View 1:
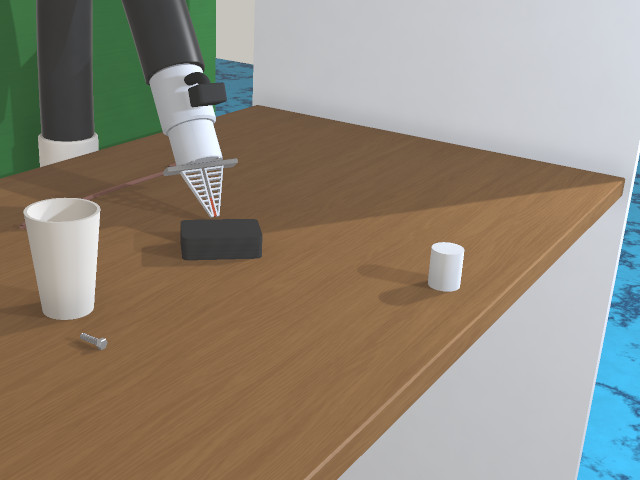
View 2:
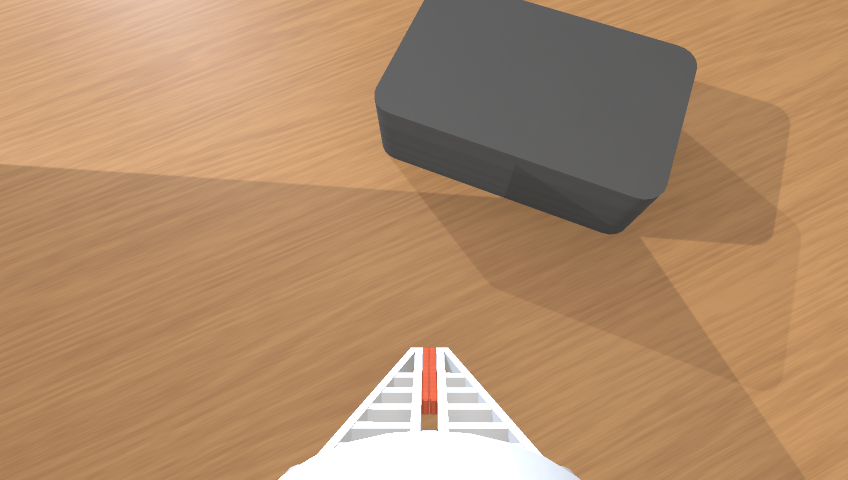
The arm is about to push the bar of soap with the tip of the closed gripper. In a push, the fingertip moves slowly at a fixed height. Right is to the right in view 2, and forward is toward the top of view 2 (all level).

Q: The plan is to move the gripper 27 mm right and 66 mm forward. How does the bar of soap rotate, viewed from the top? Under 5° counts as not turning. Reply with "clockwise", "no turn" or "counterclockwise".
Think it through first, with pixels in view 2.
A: The push goes from (429, 354) to (509, 153).
In view 2, it goes mostly up.
The center of mass is at (528, 104). Projected to the push's height, it's at (525, 115).
The push's line passes through the center of mass.
Pushing up, through the center of mass, slides it with almost no turn.
Answer: no turn

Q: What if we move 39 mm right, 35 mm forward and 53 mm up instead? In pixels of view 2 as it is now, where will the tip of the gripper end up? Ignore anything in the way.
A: (617, 149)

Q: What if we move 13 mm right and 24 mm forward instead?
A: (472, 273)

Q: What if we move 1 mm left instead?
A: (427, 354)
